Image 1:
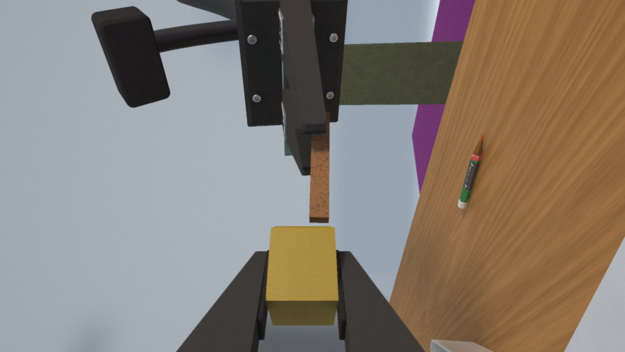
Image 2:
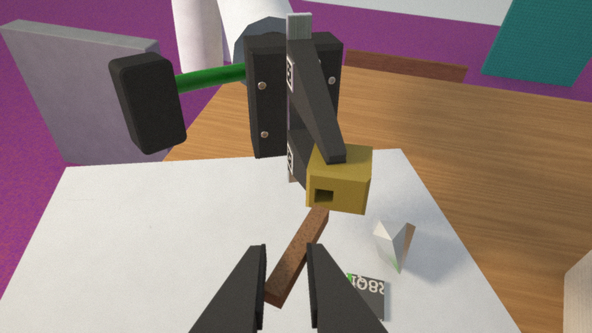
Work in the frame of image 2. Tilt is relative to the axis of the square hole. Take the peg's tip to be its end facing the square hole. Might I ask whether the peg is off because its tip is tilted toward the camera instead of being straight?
Yes
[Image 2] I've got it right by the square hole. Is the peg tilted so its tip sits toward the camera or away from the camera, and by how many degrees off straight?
Tip toward the camera, 3°
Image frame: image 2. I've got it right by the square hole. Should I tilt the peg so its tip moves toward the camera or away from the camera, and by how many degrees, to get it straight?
Tip away from the camera, 3°
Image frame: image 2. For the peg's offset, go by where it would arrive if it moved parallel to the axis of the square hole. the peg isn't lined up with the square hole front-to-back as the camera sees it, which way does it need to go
forward, toward the camera
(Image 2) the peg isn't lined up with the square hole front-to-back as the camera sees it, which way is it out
back, away from the camera
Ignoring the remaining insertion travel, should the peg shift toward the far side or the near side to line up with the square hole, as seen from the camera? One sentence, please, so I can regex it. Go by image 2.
It should shift toward the near side.
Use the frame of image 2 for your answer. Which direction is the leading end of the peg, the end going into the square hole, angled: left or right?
right
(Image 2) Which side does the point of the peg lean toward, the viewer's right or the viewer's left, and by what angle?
The viewer's right, 13°
